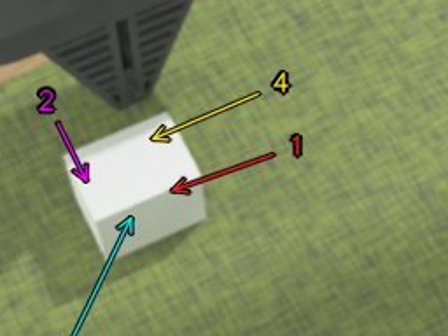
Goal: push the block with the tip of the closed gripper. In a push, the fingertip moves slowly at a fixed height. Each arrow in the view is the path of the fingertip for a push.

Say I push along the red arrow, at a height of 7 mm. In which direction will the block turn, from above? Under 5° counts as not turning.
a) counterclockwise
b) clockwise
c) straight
c

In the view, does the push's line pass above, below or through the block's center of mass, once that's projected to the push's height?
Through it

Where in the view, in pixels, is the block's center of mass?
(136, 187)

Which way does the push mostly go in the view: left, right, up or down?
left

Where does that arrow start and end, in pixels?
From (273, 154) to (172, 190)
